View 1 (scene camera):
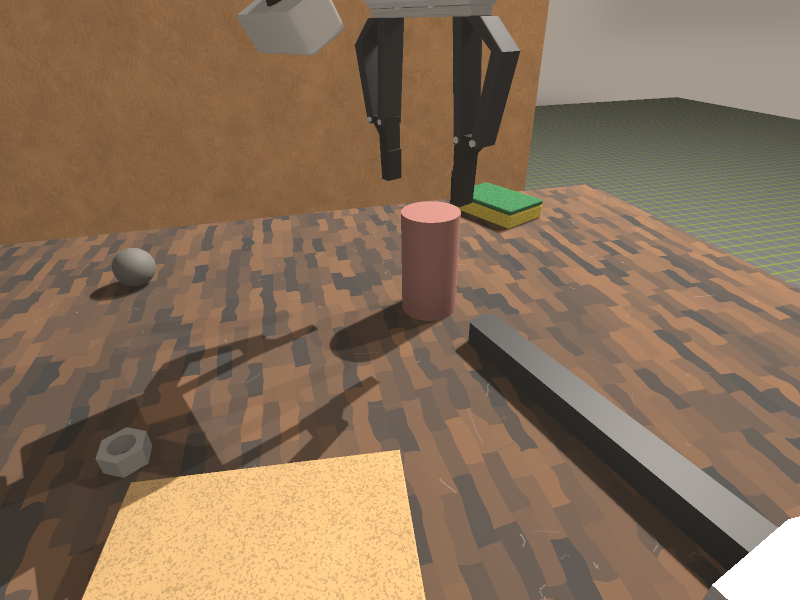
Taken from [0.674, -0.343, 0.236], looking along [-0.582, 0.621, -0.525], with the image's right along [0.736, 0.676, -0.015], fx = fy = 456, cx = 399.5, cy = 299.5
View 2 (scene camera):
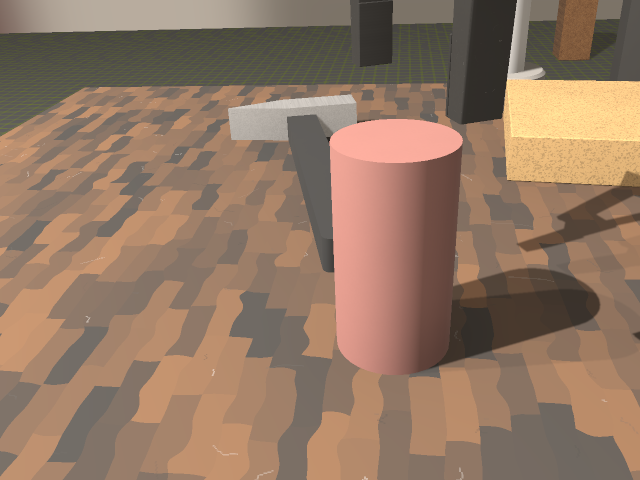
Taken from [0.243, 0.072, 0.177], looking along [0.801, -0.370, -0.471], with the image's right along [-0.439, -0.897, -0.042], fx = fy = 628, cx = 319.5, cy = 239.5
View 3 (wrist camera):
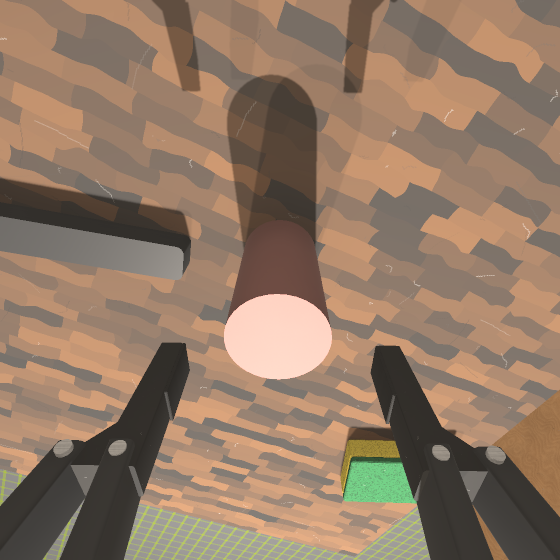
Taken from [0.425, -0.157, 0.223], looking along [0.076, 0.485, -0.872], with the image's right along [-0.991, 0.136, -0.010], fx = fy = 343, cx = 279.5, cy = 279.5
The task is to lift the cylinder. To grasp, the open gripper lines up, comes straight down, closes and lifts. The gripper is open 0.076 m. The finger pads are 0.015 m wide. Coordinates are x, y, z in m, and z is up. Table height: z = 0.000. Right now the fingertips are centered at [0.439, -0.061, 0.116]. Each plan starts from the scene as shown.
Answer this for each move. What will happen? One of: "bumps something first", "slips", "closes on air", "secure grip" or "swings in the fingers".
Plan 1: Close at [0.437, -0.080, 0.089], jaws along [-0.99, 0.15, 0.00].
slips
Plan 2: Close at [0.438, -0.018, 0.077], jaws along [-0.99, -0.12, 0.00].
closes on air
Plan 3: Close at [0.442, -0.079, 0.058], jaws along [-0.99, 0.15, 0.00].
slips
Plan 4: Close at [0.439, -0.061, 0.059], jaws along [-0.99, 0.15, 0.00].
secure grip
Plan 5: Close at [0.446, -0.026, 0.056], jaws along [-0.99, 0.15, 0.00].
slips
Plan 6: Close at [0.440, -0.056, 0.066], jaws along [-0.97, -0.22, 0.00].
secure grip
